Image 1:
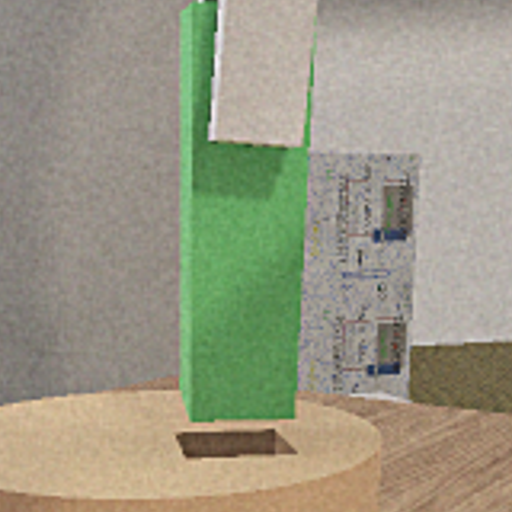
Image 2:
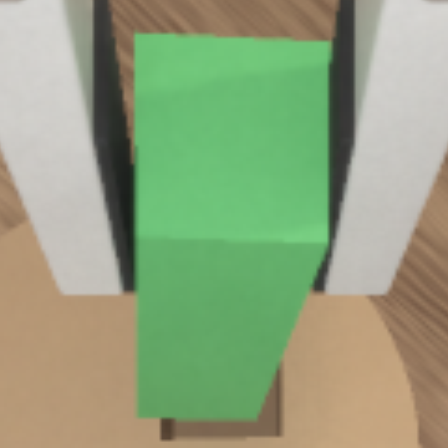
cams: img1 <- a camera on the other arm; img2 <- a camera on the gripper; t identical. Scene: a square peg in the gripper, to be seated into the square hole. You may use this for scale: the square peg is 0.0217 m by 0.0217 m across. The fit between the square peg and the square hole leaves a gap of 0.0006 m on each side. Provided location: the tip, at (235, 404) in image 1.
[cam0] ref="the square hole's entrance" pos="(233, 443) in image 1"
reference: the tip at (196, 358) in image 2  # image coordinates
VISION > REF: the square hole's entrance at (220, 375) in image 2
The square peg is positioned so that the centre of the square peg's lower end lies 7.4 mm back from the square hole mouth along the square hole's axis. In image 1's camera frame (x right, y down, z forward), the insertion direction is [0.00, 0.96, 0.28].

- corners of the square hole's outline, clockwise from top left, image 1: (173, 433), (275, 429), (298, 454), (185, 459)
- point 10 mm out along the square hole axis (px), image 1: (233, 396)
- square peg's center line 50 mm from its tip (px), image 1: (241, 156)
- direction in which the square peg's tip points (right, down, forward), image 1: [-0.02, 0.93, 0.38]
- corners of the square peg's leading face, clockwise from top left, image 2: (135, 294), (256, 298), (256, 420), (136, 418)
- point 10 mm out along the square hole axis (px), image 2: (218, 359)
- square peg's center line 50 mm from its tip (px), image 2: (216, 238)
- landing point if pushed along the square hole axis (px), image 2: (198, 370)
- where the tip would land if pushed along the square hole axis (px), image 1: (235, 438)
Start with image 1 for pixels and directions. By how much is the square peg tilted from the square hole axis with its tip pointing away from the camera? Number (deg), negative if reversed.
6
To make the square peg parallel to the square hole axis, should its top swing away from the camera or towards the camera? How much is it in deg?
away, 6°
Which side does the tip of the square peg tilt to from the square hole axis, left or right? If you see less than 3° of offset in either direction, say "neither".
neither
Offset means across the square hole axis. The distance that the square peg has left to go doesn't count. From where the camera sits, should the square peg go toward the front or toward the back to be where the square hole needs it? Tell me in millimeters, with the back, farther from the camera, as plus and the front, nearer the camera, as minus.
-4.2 mm
